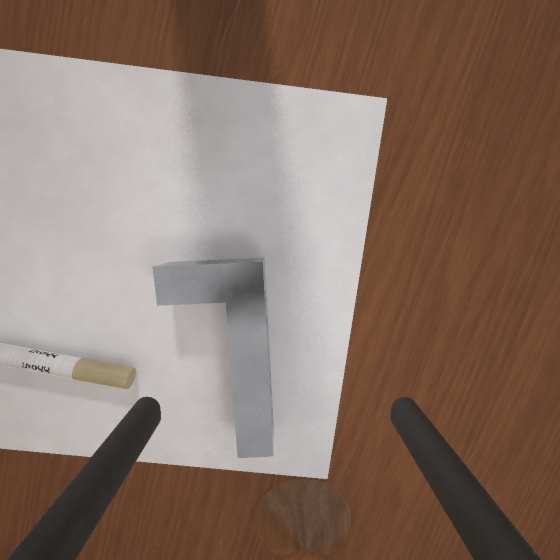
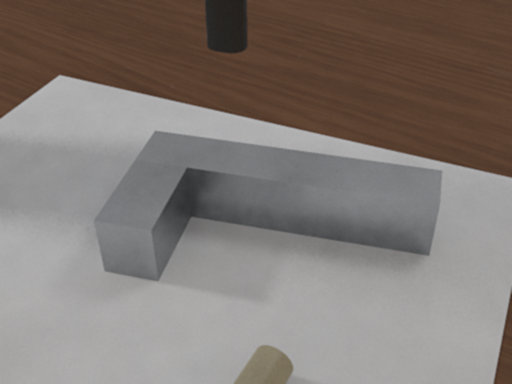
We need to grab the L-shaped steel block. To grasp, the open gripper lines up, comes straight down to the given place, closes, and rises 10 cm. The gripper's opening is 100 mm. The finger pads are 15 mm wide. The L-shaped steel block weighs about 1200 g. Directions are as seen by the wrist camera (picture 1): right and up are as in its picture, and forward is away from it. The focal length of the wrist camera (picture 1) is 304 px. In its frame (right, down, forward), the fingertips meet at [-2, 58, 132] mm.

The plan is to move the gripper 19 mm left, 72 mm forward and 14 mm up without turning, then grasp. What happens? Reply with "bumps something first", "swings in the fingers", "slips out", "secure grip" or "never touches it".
never touches it

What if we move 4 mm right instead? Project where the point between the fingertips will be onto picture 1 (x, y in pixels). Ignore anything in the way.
[285, 413]

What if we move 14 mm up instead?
[276, 380]

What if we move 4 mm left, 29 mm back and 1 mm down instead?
[262, 451]

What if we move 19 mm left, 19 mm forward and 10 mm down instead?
[238, 416]

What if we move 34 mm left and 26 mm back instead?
[179, 445]

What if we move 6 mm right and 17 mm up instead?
[290, 374]

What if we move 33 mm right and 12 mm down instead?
[351, 439]

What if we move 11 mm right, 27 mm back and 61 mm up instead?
[306, 270]
